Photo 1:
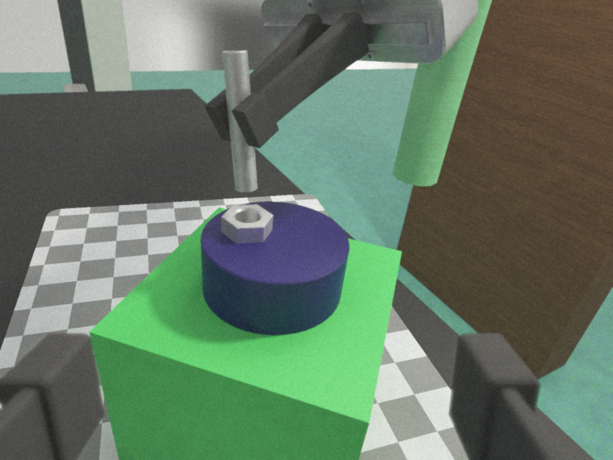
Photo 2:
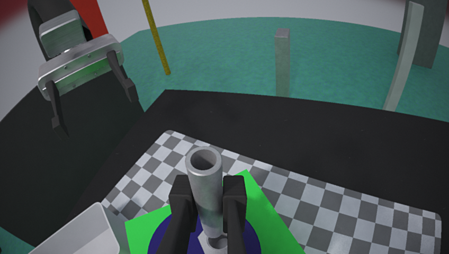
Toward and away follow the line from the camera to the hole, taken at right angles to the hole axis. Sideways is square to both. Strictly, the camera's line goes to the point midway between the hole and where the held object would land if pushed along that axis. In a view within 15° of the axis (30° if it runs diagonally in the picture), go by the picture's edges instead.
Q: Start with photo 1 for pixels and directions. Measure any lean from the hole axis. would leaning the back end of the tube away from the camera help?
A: no

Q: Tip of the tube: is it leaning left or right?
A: Right.

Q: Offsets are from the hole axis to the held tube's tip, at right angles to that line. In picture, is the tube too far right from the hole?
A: No
